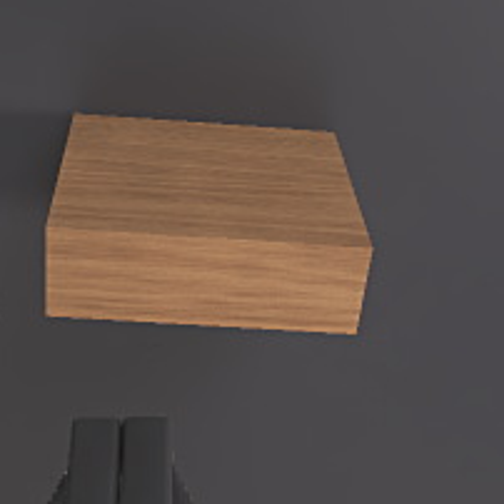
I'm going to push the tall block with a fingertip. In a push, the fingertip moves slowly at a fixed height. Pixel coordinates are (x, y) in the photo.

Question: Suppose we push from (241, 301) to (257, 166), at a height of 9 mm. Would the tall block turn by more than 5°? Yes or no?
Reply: Yes

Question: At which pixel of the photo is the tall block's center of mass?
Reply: (204, 215)

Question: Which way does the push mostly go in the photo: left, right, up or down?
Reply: up
